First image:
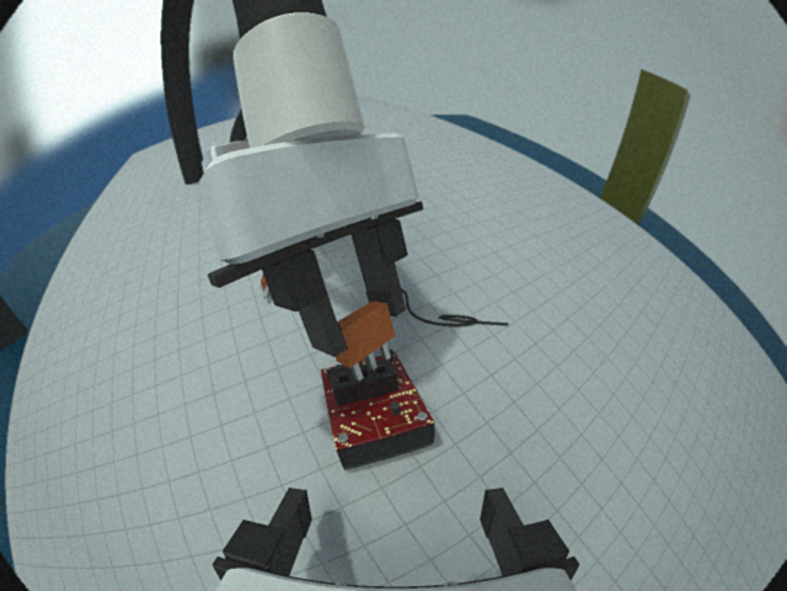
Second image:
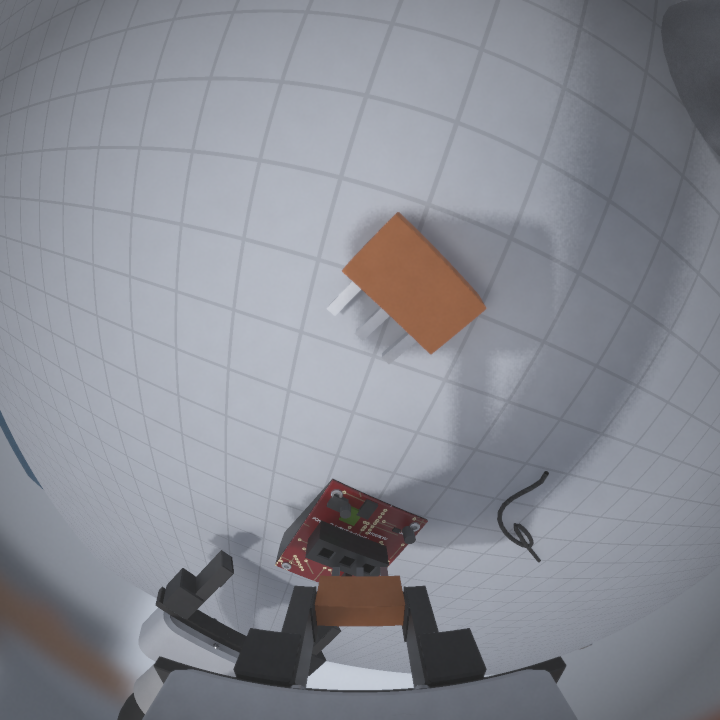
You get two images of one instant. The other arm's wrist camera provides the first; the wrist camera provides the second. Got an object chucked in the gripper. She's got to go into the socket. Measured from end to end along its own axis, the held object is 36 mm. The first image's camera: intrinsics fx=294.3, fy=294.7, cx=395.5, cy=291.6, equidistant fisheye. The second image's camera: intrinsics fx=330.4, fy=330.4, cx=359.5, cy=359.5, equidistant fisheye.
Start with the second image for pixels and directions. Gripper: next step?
Tilt the object's rear end 11 degrees farther from the camera, pivoting on its leading end. Turn it 30 degrees clockwise, as seen from its rear end. Shift the object 6.2 mm left and 3.8 mm closer to the camera. Then guide it straight in.
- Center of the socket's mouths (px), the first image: (362, 373)
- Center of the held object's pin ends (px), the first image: (373, 367)
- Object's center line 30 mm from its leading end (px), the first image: (359, 325)
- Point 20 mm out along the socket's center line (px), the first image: (358, 347)
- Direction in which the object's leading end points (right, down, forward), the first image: [0.23, 0.92, 0.33]
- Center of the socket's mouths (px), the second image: (347, 562)
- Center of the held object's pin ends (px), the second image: (360, 569)
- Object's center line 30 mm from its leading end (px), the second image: (360, 607)
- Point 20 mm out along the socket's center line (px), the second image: (347, 591)
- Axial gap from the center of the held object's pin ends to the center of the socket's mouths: 2.4 mm
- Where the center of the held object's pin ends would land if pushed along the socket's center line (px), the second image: (359, 566)
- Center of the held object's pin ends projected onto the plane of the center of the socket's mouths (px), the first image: (373, 370)
